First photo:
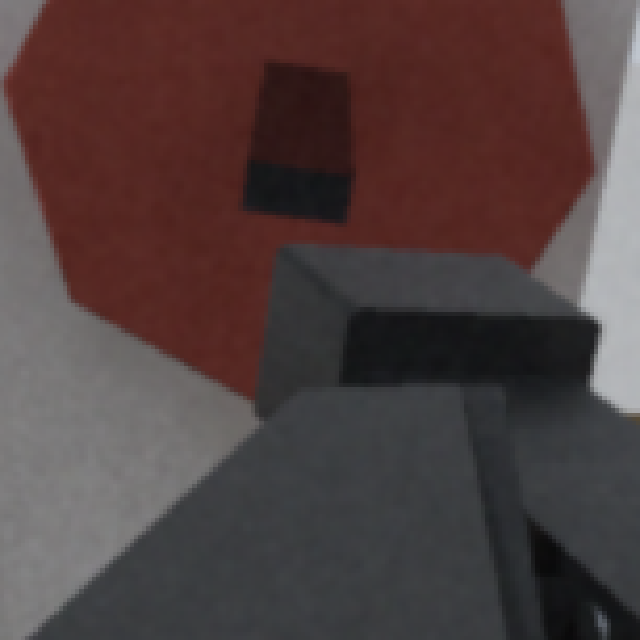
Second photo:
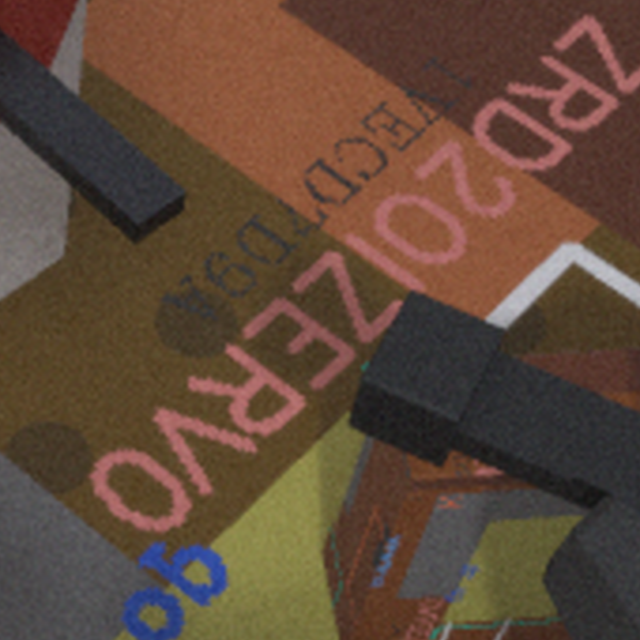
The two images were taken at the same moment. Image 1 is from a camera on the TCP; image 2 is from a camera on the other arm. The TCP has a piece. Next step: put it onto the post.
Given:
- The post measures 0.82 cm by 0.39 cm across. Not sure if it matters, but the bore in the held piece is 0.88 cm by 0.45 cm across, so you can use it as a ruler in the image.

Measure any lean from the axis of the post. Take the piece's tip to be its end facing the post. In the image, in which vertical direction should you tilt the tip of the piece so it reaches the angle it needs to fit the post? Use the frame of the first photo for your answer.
Down
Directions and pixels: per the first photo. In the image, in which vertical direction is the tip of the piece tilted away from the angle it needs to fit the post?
Up
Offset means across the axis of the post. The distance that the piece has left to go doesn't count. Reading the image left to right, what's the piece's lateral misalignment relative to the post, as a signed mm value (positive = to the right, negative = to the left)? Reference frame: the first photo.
+5.5 mm
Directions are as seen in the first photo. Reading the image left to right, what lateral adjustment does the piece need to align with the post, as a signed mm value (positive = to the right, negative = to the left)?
-5.5 mm
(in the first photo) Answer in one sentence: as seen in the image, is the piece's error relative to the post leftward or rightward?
Its error is rightward.
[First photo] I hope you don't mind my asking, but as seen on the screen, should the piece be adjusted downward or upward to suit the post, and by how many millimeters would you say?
Upward, 0.8 mm
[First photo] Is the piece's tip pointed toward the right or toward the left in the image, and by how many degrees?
Toward the left, 20°
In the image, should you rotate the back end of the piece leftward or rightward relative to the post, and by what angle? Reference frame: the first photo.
Leftward, 20°
